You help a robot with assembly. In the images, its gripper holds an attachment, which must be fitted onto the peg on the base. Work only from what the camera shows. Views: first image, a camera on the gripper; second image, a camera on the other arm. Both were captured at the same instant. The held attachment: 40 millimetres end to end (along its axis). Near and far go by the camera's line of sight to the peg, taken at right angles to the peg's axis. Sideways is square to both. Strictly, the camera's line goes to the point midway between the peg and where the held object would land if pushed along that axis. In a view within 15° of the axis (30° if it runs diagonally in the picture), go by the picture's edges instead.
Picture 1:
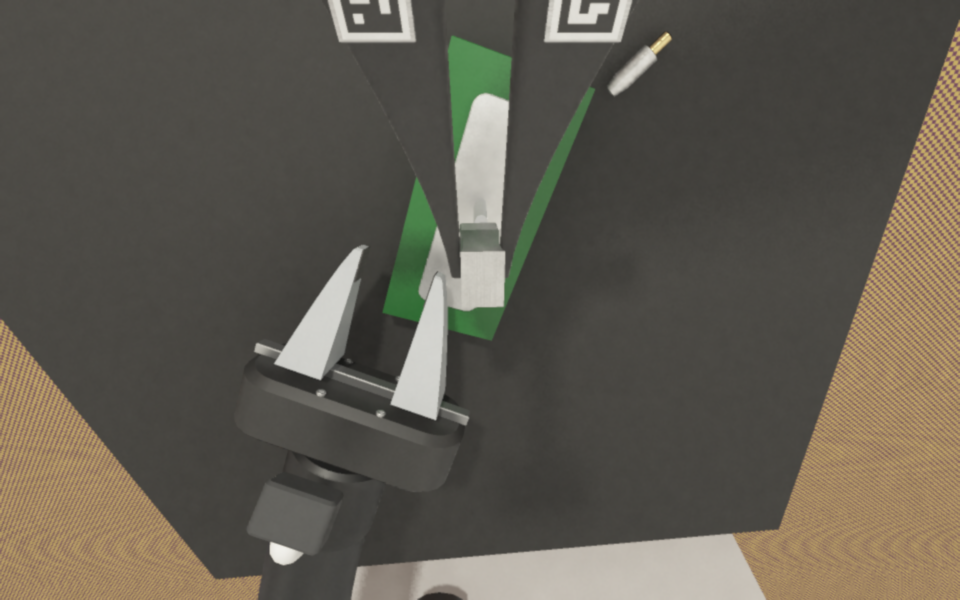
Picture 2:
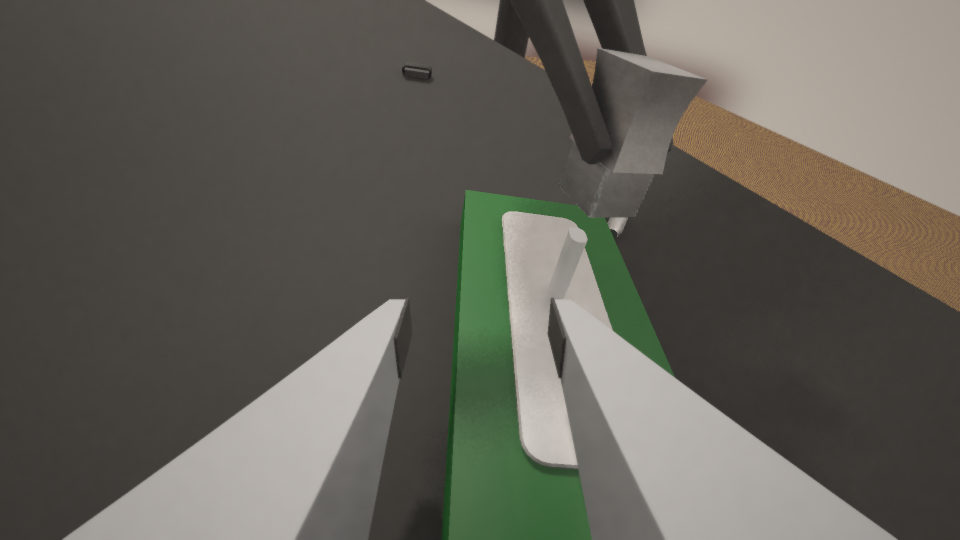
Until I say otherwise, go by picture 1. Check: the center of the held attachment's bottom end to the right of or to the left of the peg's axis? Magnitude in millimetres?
1 mm left
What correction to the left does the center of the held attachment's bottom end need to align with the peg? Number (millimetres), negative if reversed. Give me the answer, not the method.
-1
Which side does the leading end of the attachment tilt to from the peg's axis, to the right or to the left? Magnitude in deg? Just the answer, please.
2 degrees left
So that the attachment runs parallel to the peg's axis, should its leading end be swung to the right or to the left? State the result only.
Right
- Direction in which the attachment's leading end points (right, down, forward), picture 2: [-0.18, 0.79, 0.59]
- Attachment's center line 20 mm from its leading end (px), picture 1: [480, 260]
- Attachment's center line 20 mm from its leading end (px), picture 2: [620, 138]
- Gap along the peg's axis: 16 mm
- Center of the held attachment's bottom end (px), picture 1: [478, 243]
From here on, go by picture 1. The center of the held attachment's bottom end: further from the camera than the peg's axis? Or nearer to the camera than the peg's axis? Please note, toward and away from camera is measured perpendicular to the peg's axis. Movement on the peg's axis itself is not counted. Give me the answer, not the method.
Further
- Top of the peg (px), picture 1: [480, 223]
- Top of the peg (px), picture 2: [578, 234]
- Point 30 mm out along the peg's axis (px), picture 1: [481, 248]
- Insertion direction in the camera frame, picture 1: [-0.01, -0.51, 0.86]
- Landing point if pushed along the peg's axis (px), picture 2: [580, 241]
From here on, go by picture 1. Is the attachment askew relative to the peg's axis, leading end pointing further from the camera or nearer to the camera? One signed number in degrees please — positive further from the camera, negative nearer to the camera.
2
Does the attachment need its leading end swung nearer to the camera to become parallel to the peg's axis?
Yes
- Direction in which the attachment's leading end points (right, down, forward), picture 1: [-0.05, -0.48, 0.88]
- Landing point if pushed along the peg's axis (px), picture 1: [478, 230]
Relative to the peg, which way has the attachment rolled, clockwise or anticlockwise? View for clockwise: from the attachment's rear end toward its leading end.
Anticlockwise
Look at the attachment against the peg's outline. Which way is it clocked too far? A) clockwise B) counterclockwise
B
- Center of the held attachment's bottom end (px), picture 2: [595, 201]
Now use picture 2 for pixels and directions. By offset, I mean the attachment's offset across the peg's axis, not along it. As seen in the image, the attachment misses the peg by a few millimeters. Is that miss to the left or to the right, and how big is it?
To the right, 1 mm
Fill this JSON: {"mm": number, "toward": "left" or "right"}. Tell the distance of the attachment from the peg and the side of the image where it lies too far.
{"mm": 1, "toward": "right"}
